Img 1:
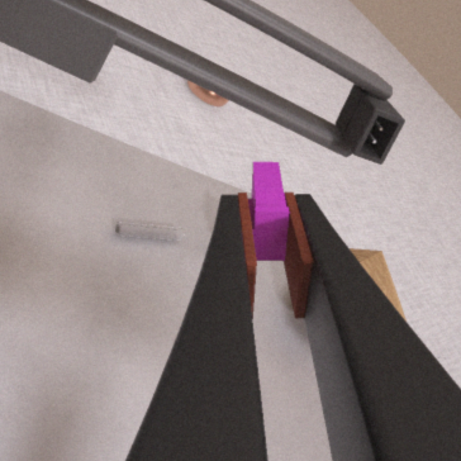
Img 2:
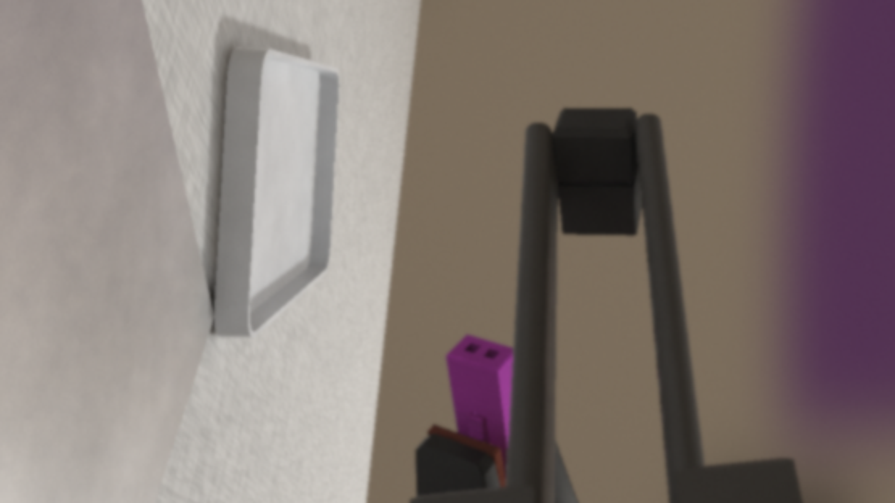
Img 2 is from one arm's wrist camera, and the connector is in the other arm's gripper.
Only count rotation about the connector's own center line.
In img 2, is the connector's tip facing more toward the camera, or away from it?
Toward
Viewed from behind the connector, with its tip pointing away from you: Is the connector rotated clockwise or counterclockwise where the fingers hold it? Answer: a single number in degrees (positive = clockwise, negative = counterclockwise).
0
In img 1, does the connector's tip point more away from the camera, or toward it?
Away
